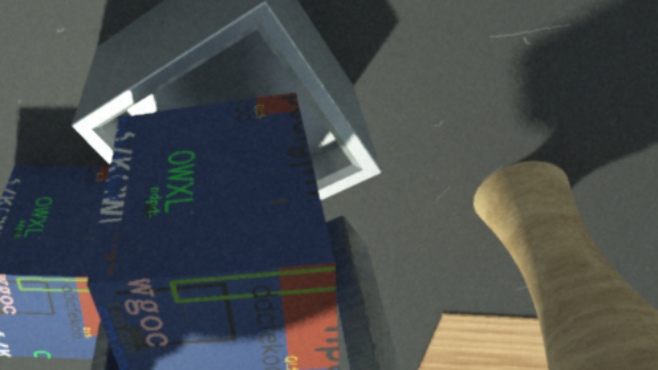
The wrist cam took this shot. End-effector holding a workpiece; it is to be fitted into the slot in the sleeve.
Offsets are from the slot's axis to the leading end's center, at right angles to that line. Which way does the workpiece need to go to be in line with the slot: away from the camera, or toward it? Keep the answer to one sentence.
It needs to go toward the camera.
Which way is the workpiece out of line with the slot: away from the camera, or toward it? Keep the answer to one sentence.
It is out of line away from the camera.
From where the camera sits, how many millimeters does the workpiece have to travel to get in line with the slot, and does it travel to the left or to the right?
2.7 mm, to the right
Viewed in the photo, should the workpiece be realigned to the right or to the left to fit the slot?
Right
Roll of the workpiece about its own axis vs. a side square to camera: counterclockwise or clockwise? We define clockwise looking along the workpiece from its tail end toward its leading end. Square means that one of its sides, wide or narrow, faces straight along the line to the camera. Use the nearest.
counterclockwise
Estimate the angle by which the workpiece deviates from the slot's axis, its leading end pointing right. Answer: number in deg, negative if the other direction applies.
-1.0
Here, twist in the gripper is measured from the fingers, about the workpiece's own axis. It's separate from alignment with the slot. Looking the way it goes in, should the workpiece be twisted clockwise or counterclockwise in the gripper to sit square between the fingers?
It should be twisted counterclockwise in the gripper.
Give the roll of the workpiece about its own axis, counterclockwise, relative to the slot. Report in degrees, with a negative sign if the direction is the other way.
-26.3
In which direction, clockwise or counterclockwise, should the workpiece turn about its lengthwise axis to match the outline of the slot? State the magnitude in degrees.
26.3° counterclockwise
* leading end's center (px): [217, 173]
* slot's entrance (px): [227, 149]
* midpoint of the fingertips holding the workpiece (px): [222, 286]
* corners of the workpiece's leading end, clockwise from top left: [119, 116], [296, 92], [305, 224], [153, 239]
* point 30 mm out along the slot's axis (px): [229, 228]
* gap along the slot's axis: 7.8 mm
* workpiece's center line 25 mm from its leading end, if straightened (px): [217, 243]
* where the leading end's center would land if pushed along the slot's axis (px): [217, 155]
